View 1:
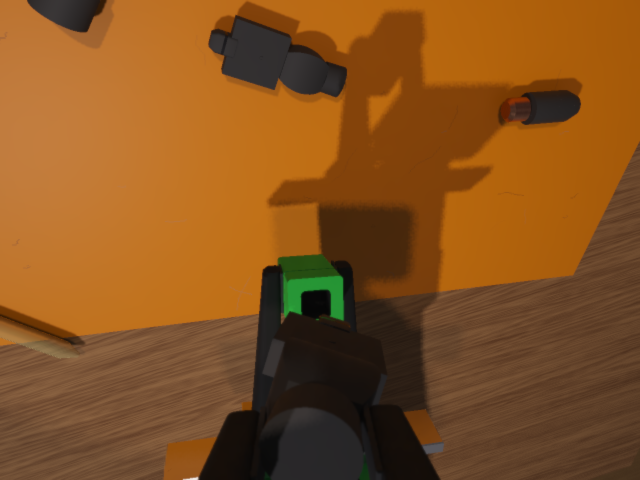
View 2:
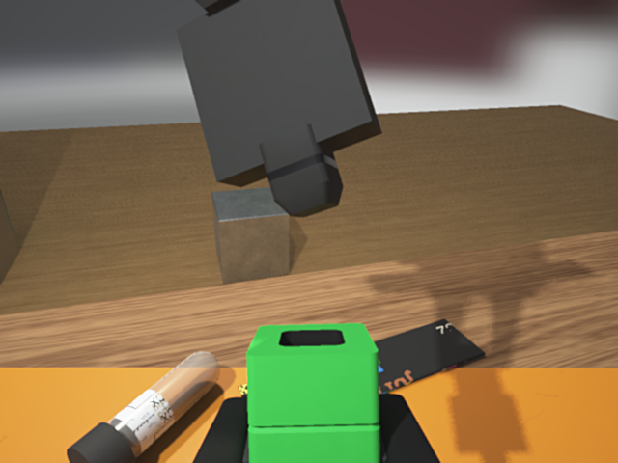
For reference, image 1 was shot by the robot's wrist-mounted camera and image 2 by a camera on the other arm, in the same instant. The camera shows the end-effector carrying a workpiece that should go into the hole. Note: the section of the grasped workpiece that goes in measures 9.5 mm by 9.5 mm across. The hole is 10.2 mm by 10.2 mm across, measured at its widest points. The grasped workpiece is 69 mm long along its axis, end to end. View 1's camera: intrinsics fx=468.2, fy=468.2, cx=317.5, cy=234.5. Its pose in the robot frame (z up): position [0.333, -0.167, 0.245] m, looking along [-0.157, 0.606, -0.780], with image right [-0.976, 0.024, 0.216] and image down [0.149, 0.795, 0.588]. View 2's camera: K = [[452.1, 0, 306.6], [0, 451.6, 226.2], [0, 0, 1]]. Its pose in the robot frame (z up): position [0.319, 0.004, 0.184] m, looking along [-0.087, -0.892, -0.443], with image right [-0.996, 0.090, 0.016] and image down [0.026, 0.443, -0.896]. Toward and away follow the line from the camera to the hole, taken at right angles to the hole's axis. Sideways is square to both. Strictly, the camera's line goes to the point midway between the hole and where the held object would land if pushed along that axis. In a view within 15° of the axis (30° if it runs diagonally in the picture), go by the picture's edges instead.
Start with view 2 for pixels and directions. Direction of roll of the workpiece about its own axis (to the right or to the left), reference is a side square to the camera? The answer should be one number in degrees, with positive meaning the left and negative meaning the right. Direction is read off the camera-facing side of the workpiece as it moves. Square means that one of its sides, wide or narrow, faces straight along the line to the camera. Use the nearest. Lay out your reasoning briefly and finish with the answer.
Across its leading end, its midline runs from [296, 217] to [334, 204]
Square to the camera, that would run from [294, 216] to [335, 204]
So it's rolled about 17° to the left
Answer: +17

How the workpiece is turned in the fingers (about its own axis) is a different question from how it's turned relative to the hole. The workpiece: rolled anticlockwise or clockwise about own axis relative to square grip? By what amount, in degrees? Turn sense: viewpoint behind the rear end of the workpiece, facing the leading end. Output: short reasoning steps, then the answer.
Across its leading end, its midline runs from [296, 217] to [334, 204]
Square in the fingers, that would run from [294, 216] to [335, 204]
So it's rolled about 19° clockwise
Answer: clockwise, 19 degrees

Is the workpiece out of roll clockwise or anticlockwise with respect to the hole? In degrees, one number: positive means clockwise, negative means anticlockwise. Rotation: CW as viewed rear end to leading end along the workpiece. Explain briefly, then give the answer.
Across its leading end, its midline runs from [296, 217] to [334, 204]
Matched to the hole, that would run from [294, 216] to [335, 204]
So it's rolled about 19° clockwise
Answer: +19

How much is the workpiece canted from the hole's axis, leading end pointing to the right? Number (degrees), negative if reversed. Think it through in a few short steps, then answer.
Leading end at [314, 210]
30 mm back along its center line: [264, 38]
If it were straight, that would be at [310, 19]
The difference has a component of 47.3 px to the left
At about 6.22 px/mm, that's 47.3 / 6.22 = 7.6 mm
Its rear end leans asin(7.6 / 30) = 15° that way, so its leading end points to the right
Answer: +15

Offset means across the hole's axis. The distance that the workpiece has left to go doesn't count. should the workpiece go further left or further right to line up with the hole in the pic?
further left

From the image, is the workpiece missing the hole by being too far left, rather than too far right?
No

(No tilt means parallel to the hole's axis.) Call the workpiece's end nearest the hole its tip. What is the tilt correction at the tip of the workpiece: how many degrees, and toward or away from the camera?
8° away from the camera

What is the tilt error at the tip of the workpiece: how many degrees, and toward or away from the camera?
8° toward the camera

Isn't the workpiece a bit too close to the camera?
Yes

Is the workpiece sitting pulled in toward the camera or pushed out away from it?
Pulled in toward the camera, 1.3 mm.
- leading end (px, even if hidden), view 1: [331, 330]
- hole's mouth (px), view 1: [316, 304]
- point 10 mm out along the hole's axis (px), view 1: [321, 314]
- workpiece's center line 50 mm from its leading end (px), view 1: [319, 401]
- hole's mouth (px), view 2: [311, 337]
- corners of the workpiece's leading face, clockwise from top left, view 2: [288, 216], [328, 202], [339, 205], [303, 217]
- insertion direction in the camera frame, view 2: [0.03, 1.00, 0.01]
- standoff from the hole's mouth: 20.3 mm
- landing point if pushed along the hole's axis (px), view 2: [318, 339]
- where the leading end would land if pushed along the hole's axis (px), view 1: [319, 308]

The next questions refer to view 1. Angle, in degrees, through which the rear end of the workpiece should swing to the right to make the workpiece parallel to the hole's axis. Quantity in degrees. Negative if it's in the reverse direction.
+10

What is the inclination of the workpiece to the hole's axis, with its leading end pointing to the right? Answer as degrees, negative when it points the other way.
+10

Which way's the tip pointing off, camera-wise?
Away from the camera.
